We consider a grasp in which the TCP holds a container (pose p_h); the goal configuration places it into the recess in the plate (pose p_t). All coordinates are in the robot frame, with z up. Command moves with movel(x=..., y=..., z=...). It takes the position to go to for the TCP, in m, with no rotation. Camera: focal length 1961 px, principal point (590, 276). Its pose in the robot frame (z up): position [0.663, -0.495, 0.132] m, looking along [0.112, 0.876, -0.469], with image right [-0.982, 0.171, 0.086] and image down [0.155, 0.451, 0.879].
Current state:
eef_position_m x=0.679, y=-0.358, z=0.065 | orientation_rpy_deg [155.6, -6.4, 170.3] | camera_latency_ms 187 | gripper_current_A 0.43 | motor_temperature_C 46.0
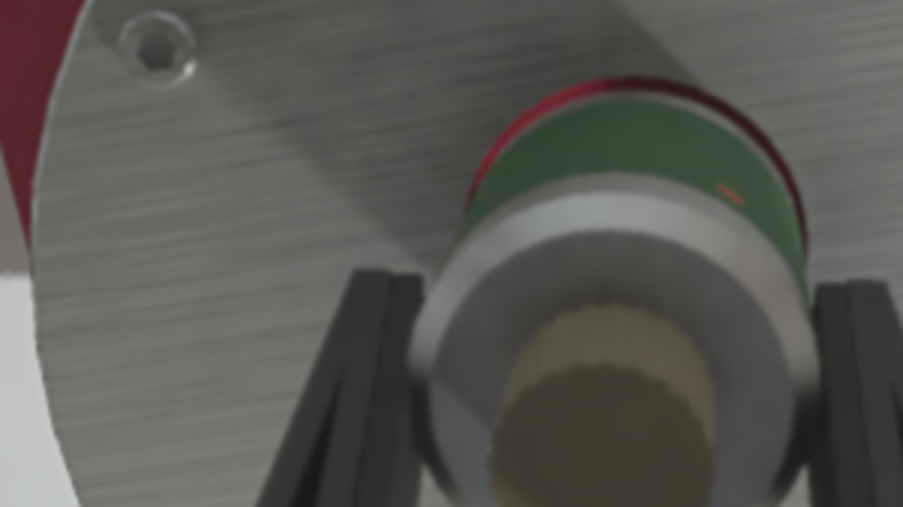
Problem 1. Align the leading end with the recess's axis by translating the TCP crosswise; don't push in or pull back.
movel(x=0.679, y=-0.358, z=0.065)
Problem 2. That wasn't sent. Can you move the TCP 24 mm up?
movel(x=0.679, y=-0.358, z=0.089)
